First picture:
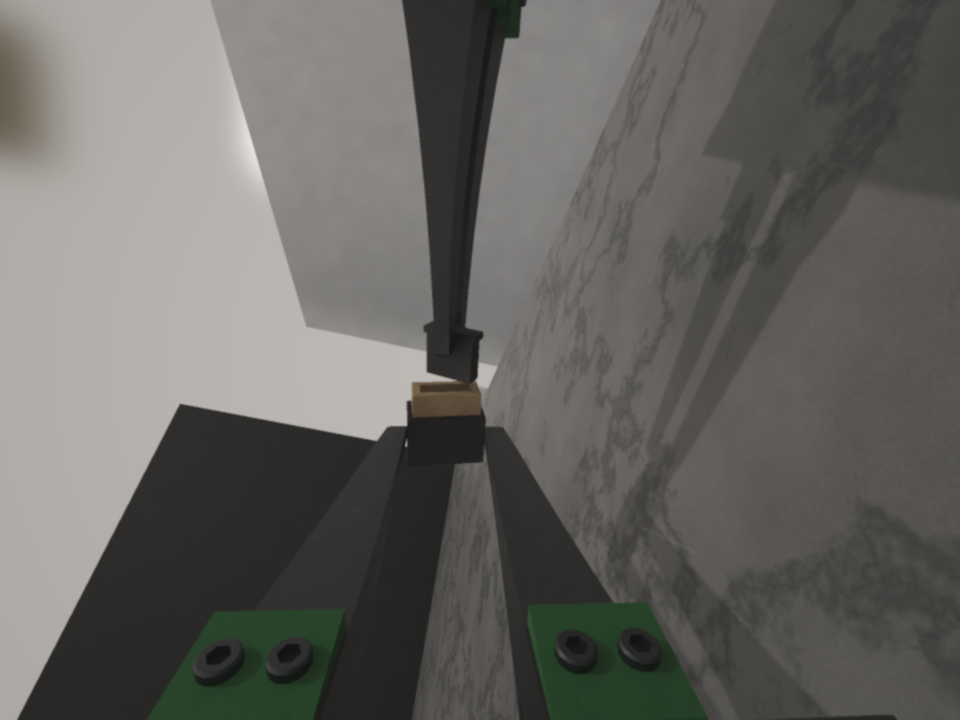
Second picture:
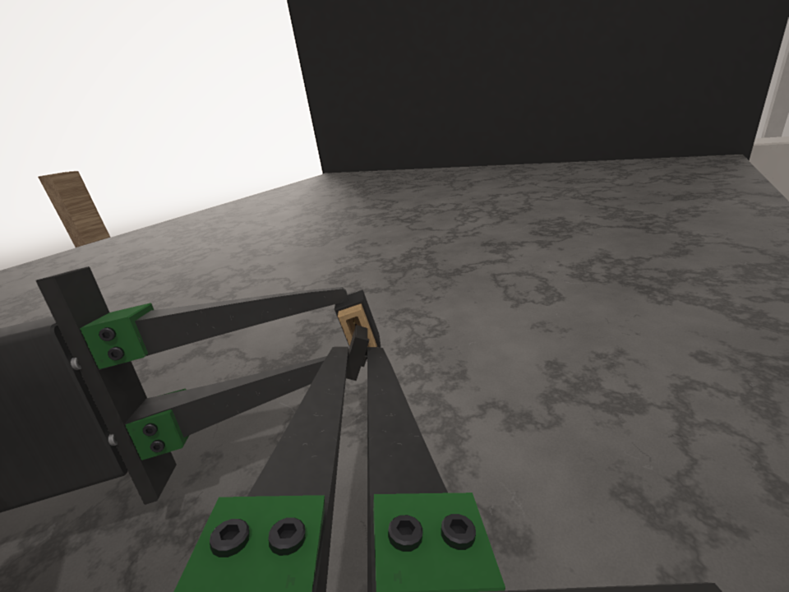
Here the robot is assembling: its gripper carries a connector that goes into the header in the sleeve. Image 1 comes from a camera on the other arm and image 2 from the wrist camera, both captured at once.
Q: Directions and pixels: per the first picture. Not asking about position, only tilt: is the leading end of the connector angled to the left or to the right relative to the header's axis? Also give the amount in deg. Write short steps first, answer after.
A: Leading end at (451, 375)
10 mm back along its center line: (452, 344)
If it were straight, that would be at (452, 344)
The difference has a component of 0.0 px to the left
At about 3.39 px/mm, that's 0.0 / 3.39 = 0.0 mm
Its tail end leans asin(0.0 / 10) = 0° that way
=> 0°

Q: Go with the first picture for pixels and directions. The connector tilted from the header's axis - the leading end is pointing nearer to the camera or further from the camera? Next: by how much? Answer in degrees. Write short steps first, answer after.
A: If it were straight, the connector would be seen about 66° from end-on
It's seen about 65° from end-on
Its tail end leans 66 - 65 = 1° nearer to the camera, so its leading end points further from the camera
=> Further, 1°

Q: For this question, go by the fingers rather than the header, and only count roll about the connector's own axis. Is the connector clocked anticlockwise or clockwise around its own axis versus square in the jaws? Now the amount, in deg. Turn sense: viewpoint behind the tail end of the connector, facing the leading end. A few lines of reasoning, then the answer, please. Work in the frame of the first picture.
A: Across its leading end, its midline runs from (430, 369) to (474, 381)
Square in the fingers, that would run from (427, 372) to (476, 379)
So it's rolled about 15° clockwise
=> Clockwise, 15°

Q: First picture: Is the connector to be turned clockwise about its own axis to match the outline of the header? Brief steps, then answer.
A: Across its leading end, its midline runs from (430, 369) to (474, 381)
Matched to the header, that would run from (426, 376) to (476, 375)
So it's rolled about 36° clockwise
=> No

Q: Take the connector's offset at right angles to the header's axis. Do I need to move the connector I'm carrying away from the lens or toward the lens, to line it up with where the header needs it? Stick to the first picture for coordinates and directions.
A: I need to move it away from the lens.

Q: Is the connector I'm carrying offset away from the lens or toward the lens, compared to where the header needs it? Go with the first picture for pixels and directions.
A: It's offset toward the lens.
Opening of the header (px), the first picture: (445, 387)
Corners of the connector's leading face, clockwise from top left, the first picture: (425, 372), (434, 367), (478, 378), (470, 384)
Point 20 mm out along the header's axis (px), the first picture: (447, 326)
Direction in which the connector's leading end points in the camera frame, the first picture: [-0.05, 0.92, 0.39]
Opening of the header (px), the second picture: (358, 334)
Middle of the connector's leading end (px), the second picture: (356, 343)
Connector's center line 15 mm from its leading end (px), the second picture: (355, 359)
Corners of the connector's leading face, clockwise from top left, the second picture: (356, 324), (368, 327), (357, 361), (345, 358)
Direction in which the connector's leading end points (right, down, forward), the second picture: [-0.08, -0.27, 0.96]
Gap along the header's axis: 4.6 mm
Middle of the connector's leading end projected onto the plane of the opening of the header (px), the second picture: (356, 338)
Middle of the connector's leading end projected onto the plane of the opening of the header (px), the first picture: (451, 389)
